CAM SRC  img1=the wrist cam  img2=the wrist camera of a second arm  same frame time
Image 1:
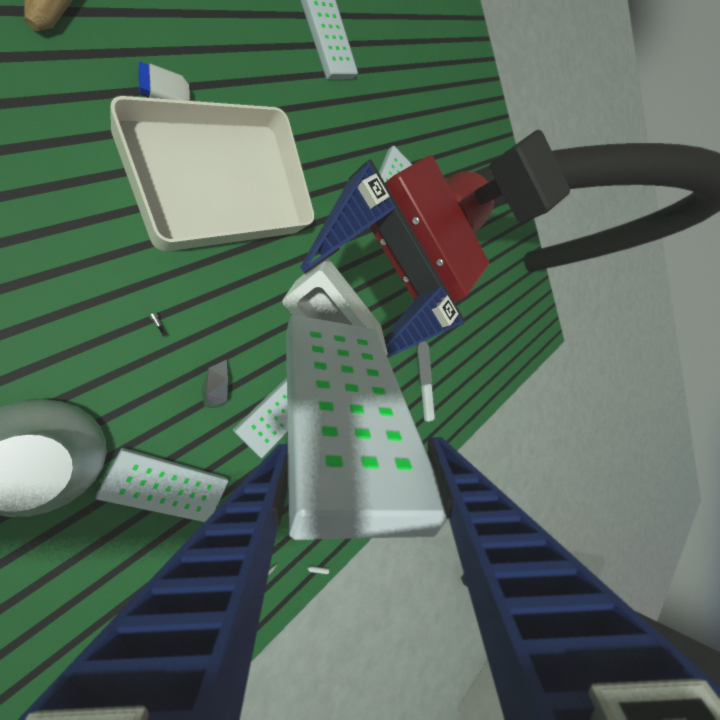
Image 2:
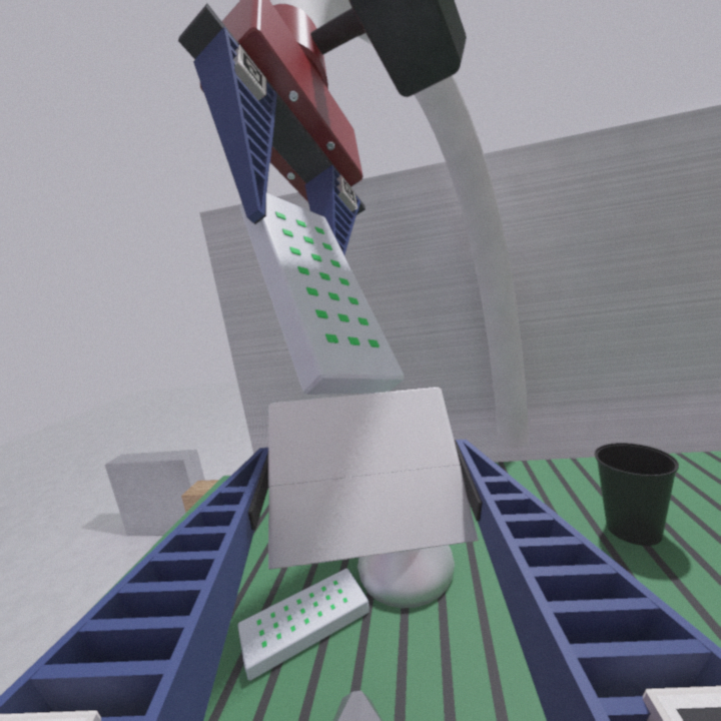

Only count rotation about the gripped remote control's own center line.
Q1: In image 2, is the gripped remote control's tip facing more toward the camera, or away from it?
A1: toward
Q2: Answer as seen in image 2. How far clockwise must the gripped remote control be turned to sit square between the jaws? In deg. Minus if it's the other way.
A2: 19
